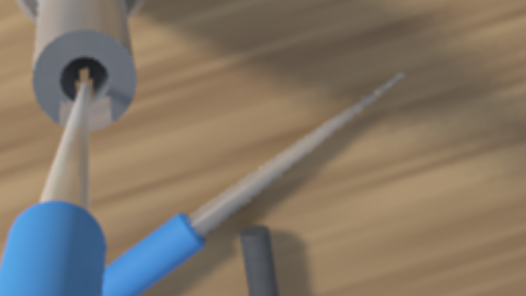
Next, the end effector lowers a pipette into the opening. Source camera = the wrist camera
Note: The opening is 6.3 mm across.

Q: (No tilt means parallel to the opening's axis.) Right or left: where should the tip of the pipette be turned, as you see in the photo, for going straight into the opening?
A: left
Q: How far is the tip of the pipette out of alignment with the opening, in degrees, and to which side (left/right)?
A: 3 degrees, right
